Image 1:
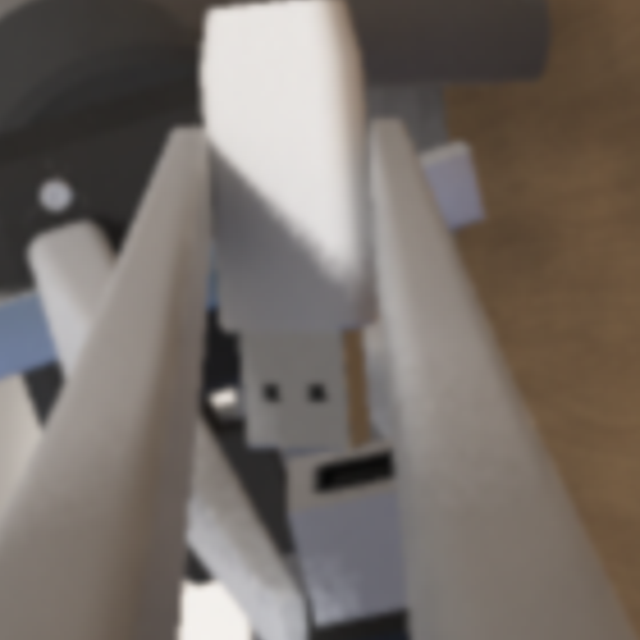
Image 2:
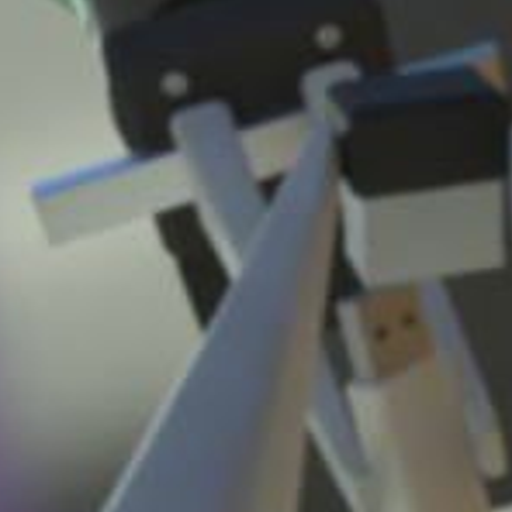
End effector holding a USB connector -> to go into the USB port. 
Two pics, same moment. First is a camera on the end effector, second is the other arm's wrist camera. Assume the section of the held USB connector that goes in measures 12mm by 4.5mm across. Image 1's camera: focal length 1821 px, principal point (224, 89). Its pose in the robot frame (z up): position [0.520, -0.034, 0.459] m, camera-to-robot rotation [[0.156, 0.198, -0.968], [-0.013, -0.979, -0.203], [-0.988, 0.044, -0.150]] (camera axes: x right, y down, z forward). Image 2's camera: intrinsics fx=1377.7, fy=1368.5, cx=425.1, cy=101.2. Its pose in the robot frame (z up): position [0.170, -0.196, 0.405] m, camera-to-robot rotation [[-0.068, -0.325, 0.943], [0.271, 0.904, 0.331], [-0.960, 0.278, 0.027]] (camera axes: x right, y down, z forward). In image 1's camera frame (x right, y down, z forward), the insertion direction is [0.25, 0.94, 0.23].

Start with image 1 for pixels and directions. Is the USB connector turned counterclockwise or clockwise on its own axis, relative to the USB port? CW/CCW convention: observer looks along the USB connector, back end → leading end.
clockwise
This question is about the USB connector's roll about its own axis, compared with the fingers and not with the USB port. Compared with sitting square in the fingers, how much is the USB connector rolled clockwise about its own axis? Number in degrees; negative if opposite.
29.3
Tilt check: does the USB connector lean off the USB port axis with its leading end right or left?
left
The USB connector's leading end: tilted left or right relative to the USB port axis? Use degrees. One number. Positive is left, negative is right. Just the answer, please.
10.1
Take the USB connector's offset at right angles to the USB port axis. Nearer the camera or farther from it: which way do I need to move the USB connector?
Farther from it.
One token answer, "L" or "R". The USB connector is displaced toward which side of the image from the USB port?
L
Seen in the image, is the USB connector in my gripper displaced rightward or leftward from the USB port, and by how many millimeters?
Leftward, 6.5 mm
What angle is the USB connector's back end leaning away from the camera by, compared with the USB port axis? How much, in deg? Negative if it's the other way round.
14.8
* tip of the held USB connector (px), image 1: (309, 445)
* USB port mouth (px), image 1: (380, 466)
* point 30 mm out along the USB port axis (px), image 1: (312, 198)
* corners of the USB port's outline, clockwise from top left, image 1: (320, 467), (439, 442), (442, 465), (320, 490)
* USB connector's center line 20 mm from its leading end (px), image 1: (294, 246)
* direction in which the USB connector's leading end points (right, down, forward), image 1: [0.08, 1.00, -0.02]
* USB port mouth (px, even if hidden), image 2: (423, 259)
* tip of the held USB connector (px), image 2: (375, 289)
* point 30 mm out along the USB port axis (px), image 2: (431, 439)
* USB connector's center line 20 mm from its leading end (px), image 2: (410, 416)
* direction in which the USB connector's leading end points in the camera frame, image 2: [-0.25, -0.96, -0.11]
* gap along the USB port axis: 6.5 mm
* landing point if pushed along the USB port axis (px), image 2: (373, 249)
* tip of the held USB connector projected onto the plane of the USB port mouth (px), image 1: (324, 503)
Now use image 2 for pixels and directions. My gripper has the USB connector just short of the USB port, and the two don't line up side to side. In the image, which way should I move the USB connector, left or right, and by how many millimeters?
Right, 7.1 mm
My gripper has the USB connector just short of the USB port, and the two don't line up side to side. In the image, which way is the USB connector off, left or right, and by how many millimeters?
Left, 7.1 mm
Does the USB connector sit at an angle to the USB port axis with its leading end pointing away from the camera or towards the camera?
away
